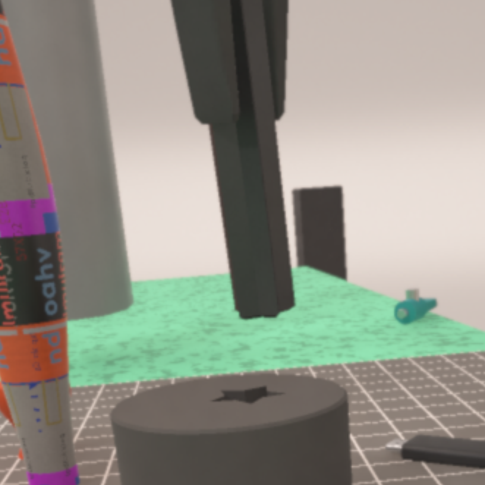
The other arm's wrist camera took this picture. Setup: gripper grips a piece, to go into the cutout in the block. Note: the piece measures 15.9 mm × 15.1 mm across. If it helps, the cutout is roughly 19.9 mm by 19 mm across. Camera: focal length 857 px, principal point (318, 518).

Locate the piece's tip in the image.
(263, 314)

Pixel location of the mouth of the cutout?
(246, 394)

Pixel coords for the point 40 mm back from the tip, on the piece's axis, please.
(242, 142)

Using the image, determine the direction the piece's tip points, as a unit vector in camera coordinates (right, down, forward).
[0.10, 0.89, 0.44]

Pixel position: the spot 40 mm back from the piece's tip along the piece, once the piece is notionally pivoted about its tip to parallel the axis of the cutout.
(249, 142)

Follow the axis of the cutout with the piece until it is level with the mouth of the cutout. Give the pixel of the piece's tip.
(270, 388)

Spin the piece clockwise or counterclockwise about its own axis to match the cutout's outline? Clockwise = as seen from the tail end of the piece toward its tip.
Clockwise

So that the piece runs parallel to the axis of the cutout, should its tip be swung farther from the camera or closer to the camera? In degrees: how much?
Closer, 5 degrees

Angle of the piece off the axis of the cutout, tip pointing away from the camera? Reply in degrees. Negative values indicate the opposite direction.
5

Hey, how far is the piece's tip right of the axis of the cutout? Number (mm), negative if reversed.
6.1

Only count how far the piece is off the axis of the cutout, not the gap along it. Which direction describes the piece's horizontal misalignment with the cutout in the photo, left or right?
Right

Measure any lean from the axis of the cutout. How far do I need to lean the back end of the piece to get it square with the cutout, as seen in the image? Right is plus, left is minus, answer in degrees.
3°

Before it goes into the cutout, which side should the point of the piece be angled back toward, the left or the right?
It should be angled back toward the left.

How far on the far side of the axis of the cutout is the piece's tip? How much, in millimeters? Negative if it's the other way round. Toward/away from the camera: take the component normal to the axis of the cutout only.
5.8
